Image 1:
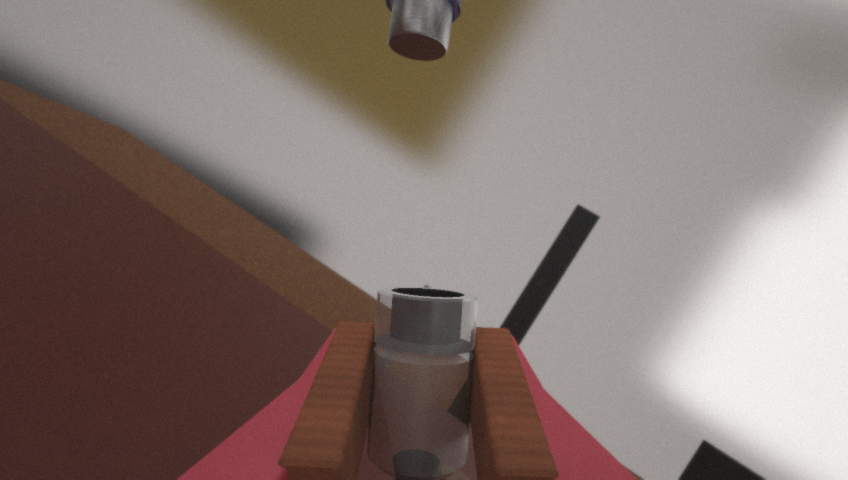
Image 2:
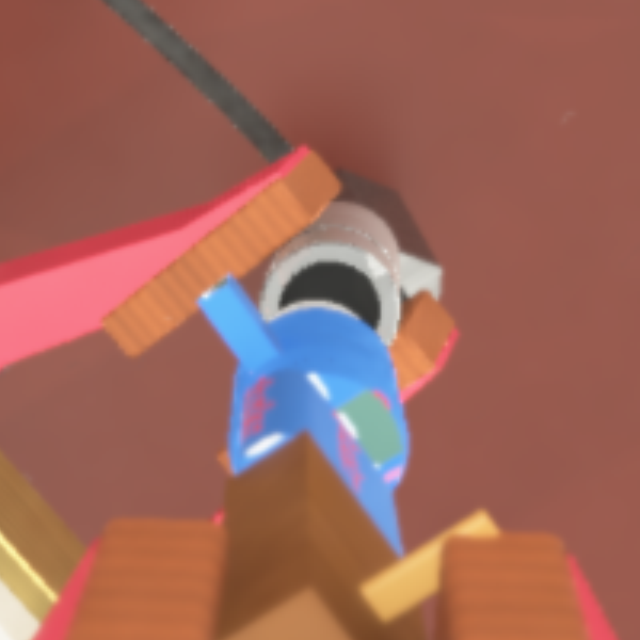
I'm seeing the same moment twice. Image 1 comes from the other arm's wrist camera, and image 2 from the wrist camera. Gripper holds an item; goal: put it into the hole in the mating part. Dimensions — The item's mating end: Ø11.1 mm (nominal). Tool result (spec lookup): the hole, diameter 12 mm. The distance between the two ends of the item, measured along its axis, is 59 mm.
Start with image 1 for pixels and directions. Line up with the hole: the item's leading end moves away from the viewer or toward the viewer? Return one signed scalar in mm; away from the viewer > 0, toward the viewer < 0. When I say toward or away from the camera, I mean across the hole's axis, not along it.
-4.9

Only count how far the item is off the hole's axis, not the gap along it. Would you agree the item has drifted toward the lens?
No

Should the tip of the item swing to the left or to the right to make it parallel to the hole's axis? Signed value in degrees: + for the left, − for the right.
-4

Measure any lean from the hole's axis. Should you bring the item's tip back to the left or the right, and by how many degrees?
The right, 4°

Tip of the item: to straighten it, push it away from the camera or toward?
Away

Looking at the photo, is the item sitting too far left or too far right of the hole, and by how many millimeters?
Too far left, 4.9 mm

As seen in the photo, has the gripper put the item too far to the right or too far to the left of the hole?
It has put it too far to the left.
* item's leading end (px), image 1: (417, 47)
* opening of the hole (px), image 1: (427, 292)
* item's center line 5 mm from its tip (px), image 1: (421, 21)
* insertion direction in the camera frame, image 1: [-0.07, 1.00, 0.00]
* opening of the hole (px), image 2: (329, 310)
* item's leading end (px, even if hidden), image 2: (314, 357)
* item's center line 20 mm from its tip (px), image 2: (318, 437)
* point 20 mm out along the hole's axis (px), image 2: (321, 356)
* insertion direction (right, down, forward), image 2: [0.04, -0.23, 0.97]
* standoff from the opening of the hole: 43.8 mm
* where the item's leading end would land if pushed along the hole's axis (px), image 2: (333, 255)
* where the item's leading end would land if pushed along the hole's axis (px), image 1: (400, 287)
